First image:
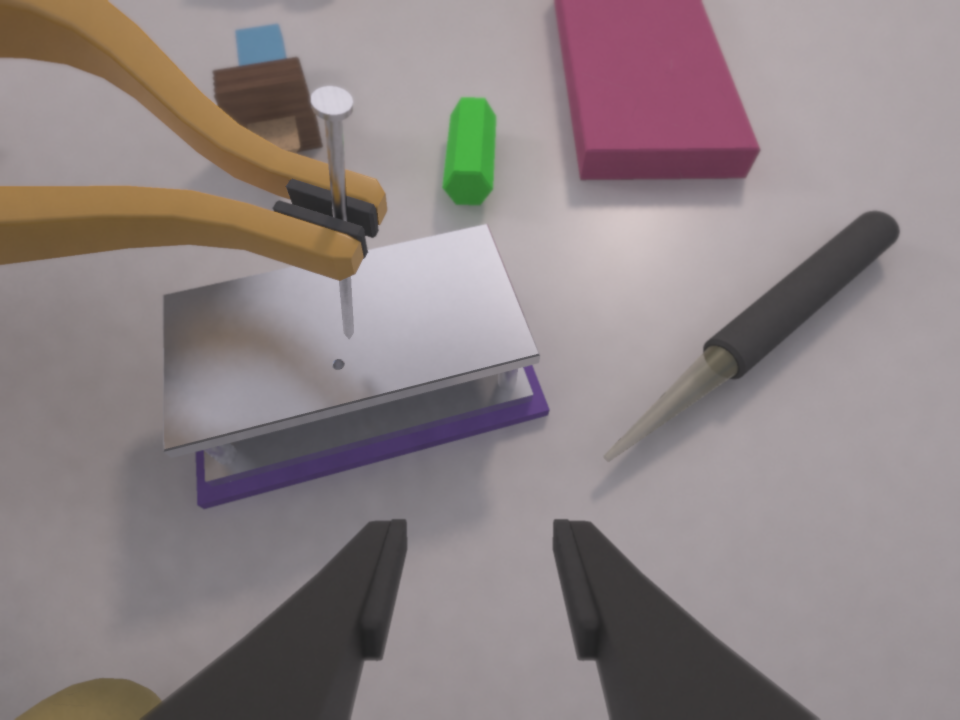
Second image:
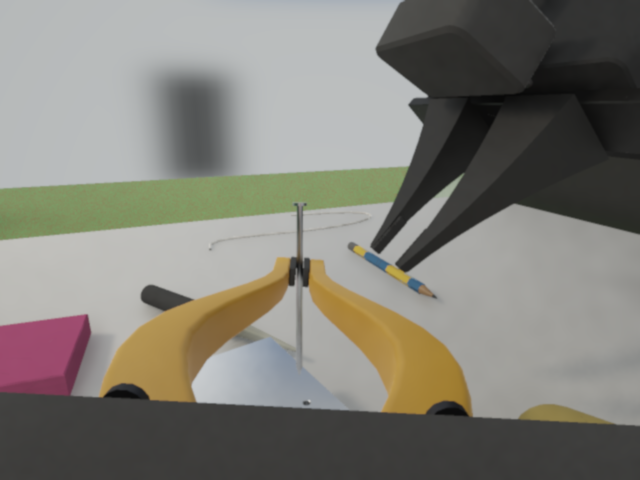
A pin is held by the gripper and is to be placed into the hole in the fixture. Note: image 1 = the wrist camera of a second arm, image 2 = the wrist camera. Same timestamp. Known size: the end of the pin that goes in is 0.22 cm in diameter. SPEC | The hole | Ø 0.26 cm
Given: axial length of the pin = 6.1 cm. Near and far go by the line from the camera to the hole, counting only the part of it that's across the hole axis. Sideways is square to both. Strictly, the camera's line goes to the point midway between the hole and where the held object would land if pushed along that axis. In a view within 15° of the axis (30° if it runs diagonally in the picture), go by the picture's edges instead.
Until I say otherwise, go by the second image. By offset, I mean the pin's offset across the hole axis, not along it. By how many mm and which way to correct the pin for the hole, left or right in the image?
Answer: 2.6 mm right
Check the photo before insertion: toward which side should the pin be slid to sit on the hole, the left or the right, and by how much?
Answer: The right, 2.6 mm
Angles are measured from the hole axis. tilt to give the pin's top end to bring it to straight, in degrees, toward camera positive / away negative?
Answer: +11°
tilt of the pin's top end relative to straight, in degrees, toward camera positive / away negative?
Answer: -11°
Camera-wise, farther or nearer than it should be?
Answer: Farther
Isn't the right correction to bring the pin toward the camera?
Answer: Yes
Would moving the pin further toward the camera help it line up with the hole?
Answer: Yes
